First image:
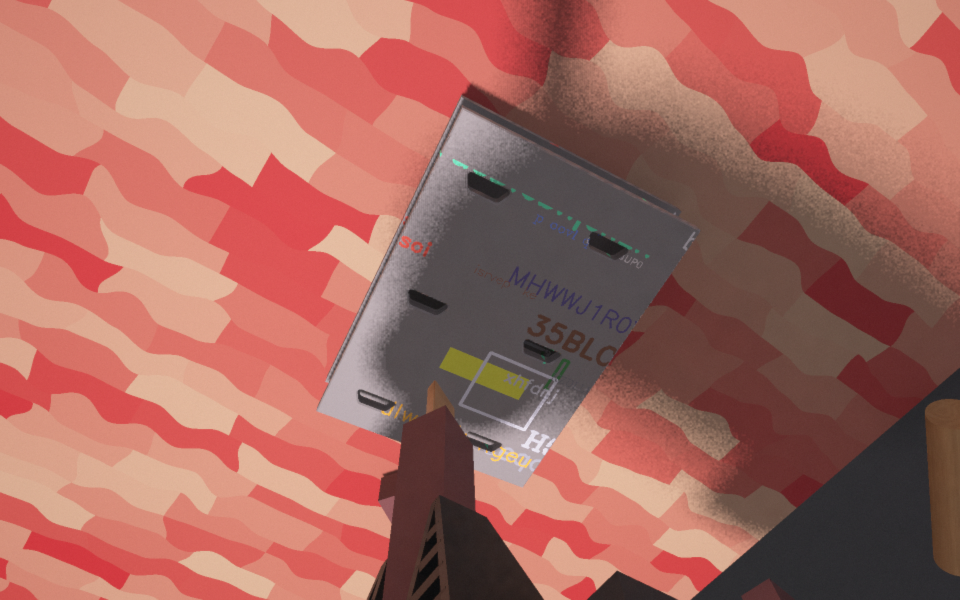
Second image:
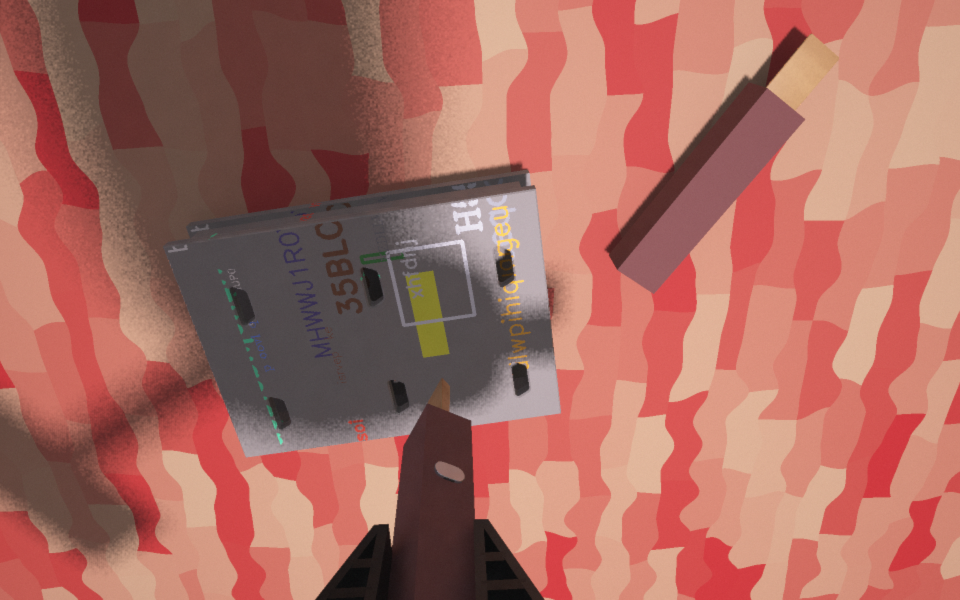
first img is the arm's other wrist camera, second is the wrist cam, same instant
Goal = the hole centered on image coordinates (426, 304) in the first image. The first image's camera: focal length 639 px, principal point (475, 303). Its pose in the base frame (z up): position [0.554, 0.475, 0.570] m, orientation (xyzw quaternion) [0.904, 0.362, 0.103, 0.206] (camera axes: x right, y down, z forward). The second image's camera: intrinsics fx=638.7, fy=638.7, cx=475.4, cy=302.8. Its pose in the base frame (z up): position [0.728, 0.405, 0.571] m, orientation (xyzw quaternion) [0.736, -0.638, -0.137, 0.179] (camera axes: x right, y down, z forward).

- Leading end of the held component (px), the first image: (439, 396)
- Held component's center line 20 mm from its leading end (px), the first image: (438, 441)
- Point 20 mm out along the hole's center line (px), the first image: (423, 336)
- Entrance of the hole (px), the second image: (399, 396)
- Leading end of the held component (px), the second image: (438, 394)
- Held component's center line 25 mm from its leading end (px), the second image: (436, 451)
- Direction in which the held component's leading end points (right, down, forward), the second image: [-0.03, -0.44, 0.90]
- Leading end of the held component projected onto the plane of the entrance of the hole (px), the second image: (440, 357)
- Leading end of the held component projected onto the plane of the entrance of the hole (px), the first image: (440, 358)

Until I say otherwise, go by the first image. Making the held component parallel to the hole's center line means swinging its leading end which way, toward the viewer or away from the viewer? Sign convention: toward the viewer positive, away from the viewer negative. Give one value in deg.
0

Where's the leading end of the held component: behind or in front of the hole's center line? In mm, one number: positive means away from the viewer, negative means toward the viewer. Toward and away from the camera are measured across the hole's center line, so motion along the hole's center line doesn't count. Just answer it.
19.1

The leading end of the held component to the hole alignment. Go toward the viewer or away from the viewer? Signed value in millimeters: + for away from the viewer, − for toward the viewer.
-19.1

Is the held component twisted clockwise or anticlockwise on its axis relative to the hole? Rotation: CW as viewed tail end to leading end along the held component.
Clockwise

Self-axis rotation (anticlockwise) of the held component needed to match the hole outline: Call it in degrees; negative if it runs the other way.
35

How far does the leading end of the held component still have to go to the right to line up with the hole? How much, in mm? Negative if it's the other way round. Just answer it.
-5.3

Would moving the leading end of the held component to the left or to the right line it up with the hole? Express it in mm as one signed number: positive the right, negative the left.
-5.3

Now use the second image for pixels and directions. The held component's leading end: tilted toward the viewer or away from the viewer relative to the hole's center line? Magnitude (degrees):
0 degrees
